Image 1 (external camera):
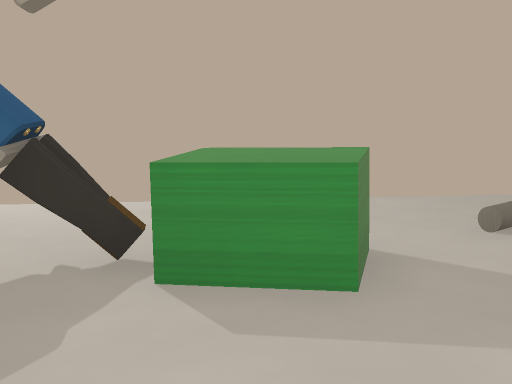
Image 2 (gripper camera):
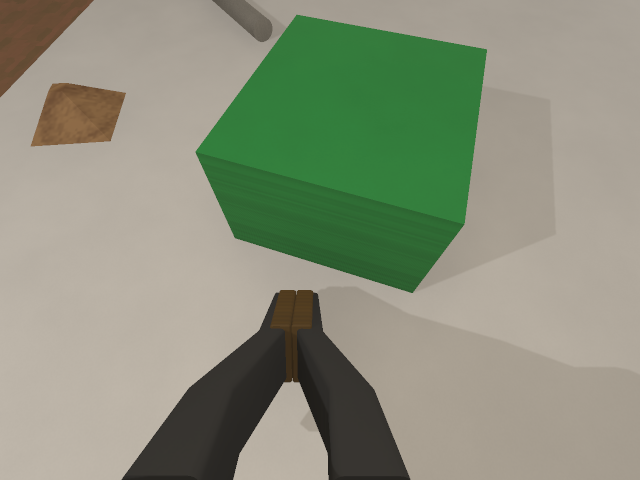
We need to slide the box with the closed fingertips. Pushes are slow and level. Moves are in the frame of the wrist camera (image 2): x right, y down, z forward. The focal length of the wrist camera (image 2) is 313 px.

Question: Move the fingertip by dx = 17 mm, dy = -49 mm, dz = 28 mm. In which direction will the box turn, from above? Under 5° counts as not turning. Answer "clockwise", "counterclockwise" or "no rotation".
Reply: no rotation

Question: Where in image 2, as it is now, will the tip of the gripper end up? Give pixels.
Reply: (332, 214)

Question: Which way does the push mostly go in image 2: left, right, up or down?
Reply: up

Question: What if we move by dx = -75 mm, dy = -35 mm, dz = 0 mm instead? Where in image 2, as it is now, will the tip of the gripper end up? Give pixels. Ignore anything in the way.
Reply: (134, 240)

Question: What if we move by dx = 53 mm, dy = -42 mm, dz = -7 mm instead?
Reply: (414, 224)
